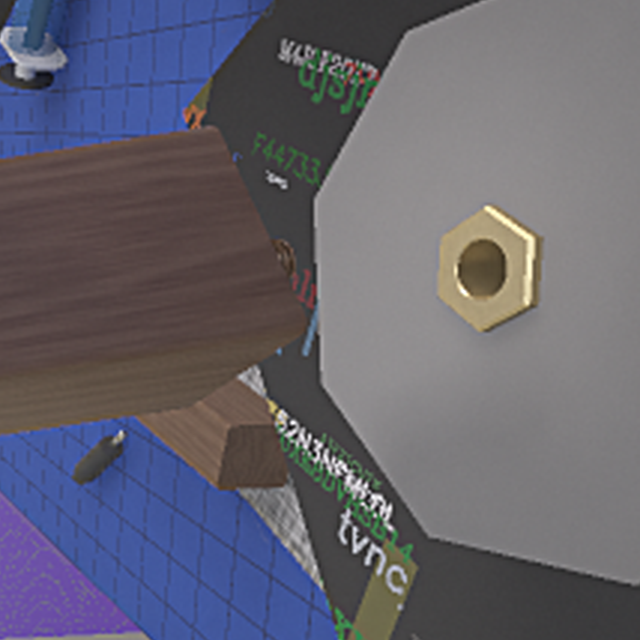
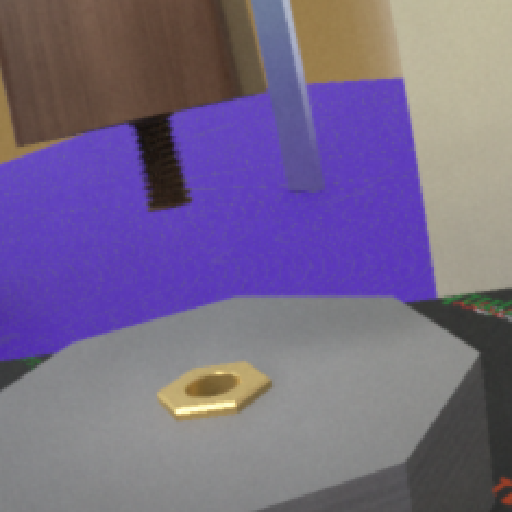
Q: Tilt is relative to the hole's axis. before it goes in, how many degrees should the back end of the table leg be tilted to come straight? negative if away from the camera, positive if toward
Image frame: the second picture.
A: +8.0°
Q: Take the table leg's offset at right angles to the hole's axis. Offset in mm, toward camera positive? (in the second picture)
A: 2.0 mm
